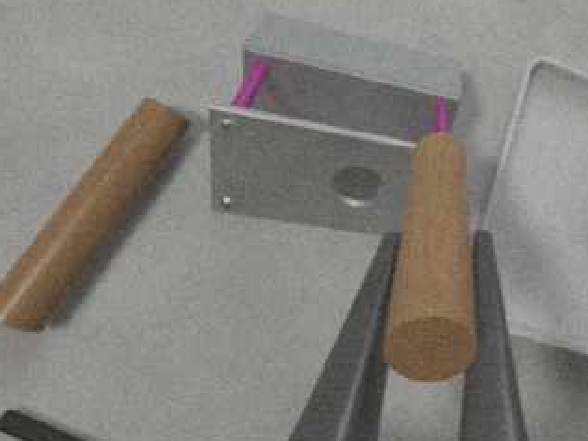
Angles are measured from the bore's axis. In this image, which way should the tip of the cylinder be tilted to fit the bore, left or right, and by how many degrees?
Left, 2.7 degrees

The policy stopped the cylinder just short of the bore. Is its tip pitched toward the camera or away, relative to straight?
Its tip is pitched away from the camera.

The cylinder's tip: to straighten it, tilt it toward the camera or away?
Toward, by 11.1°.

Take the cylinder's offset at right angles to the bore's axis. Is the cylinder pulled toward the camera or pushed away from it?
pulled

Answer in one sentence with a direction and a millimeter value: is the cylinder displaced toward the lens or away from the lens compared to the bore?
It is displaced 17.3 mm toward the lens.

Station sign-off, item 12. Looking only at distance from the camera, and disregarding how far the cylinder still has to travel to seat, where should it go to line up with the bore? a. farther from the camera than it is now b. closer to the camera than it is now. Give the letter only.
a

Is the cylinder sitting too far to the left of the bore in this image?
No

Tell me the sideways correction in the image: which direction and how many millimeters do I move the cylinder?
Left, 24.5 mm
